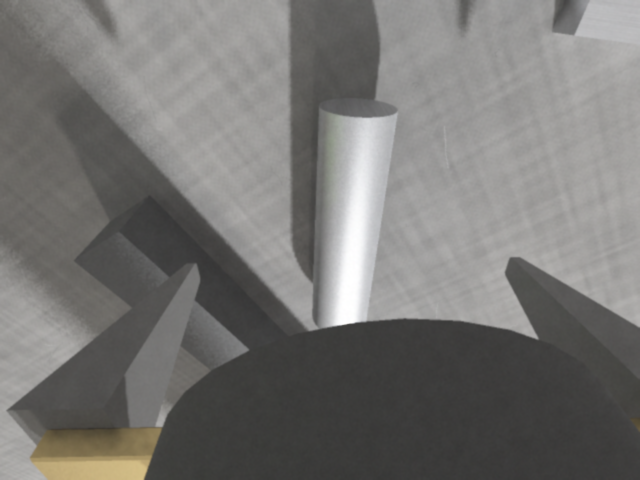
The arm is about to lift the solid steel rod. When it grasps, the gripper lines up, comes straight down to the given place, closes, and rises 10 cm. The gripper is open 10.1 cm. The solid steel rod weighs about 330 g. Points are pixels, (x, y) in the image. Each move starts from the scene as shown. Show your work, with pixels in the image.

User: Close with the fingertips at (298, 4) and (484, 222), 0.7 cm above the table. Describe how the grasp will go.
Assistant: Way in: clear.
The fingers overlap it by 1.7 cm from their tips.
They meet a corner or a slope.
That's too steep for friction to hold.
Answer: It slips out as the fingers close.

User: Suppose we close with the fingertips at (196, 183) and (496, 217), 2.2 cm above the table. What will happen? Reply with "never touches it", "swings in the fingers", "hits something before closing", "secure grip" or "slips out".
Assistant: Way in: clear.
The fingers overlap it by 0.2 cm from their tips.
They meet a corner or a slope.
That's too steep for friction to hold.
Answer: slips out
